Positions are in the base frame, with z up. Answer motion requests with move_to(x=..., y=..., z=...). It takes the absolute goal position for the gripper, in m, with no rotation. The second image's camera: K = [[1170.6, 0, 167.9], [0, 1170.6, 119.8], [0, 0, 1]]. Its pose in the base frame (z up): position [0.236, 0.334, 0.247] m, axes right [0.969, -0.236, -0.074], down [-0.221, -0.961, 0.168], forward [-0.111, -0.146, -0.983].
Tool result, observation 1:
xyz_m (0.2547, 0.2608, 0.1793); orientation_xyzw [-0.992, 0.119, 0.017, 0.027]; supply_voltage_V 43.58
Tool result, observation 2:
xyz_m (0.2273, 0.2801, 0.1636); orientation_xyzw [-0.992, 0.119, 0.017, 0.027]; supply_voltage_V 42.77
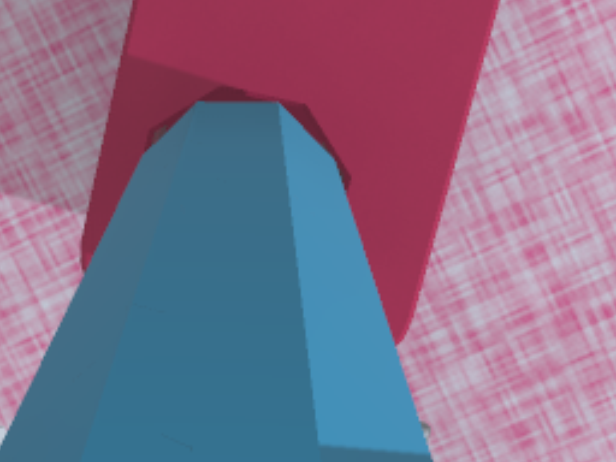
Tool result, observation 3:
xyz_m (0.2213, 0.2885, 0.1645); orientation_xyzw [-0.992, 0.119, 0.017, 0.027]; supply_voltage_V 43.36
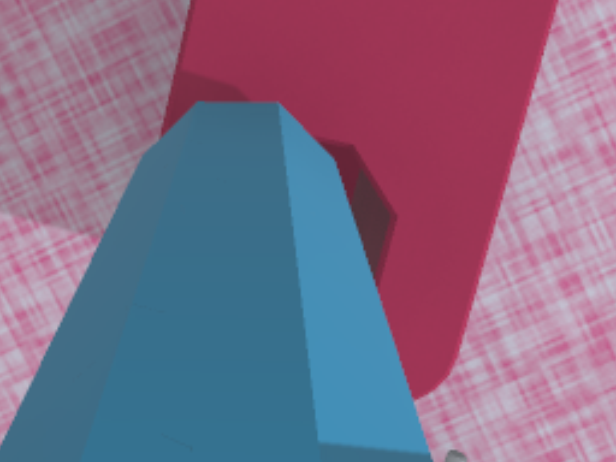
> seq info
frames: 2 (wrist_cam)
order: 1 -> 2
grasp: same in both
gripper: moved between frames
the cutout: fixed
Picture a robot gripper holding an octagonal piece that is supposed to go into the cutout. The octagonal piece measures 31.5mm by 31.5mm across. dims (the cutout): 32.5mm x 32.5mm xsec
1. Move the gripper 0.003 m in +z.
move_to(x=0.2213, y=0.2885, z=0.1675)
